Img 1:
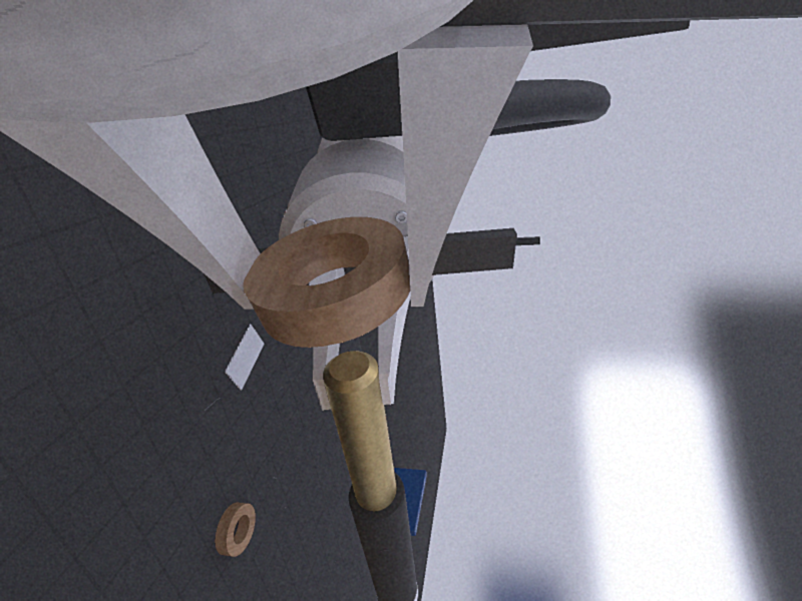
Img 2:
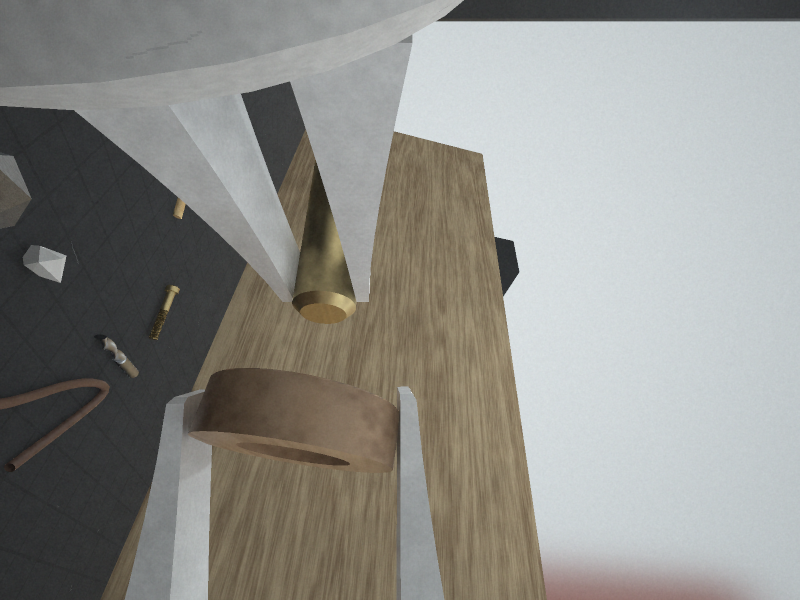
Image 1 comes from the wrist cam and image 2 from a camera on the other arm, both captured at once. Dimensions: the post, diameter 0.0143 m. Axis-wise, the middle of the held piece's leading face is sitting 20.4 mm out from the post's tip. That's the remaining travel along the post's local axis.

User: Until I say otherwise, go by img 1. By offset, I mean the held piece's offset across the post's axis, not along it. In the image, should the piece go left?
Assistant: Yes
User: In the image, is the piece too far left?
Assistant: No
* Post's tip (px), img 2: [323, 314]
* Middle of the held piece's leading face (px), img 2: [308, 400]
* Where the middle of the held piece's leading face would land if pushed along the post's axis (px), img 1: [350, 353]
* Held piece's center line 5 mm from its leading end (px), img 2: [301, 427]
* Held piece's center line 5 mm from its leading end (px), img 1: [330, 274]
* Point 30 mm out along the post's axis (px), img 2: [306, 457]
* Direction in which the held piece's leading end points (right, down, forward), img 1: [0.19, 0.78, 0.60]
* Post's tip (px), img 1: [349, 365]
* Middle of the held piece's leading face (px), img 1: [337, 292]
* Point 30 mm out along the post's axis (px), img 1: [328, 267]
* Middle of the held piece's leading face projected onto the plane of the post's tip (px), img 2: [319, 305]
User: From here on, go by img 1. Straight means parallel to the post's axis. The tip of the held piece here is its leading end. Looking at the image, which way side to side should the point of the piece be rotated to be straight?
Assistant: Left
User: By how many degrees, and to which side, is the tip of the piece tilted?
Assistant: 8° to the right
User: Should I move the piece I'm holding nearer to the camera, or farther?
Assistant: I should move it nearer.
